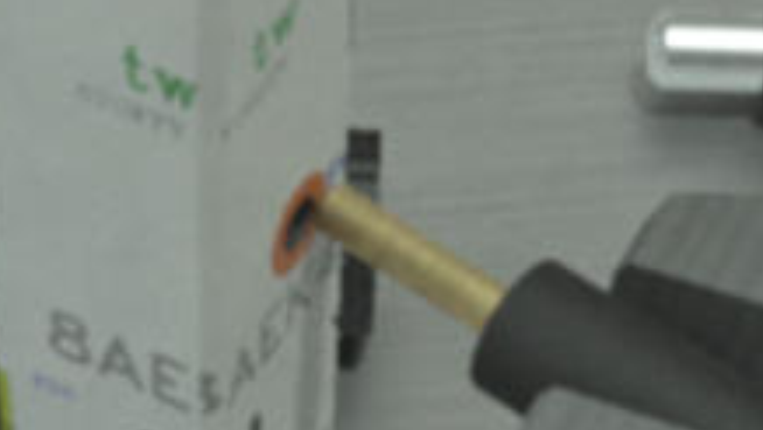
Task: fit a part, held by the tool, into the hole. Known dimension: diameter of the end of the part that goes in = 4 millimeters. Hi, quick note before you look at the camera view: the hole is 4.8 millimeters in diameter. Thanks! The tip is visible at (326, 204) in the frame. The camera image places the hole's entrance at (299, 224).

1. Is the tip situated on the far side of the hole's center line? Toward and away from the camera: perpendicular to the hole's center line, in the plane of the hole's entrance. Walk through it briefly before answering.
Tip at (326, 204), hole at (299, 224)
Gap along the axis ≈ 0.4 mm
Pushed straight in, it lands at (321, 202)
Its miss has a component of 12.1 px away from the camera
Scale that way ≈ 4.38 px/mm
Offset = 12.1 / 4.38 = 2.8 mm
Answer: Yes

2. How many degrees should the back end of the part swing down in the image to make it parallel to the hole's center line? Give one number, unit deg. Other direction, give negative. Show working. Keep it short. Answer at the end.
Tip at (326, 204)
30 mm back along its center line: (652, 410)
If it were straight, that would be at (696, 355)
The difference has a component of 67.0 px down in the image
At about 14.19 px/mm, that's 67.0 / 14.19 = 4.7 mm
Its back end leans asin(4.7 / 30) = 9° that way, so its tip points up in the image
Answer: -9

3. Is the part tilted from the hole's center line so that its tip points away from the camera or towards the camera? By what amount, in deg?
Away, 8 deg
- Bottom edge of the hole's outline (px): (286, 254)
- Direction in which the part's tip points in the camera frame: [-0.76, -0.51, 0.39]
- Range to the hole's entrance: 19.5 cm
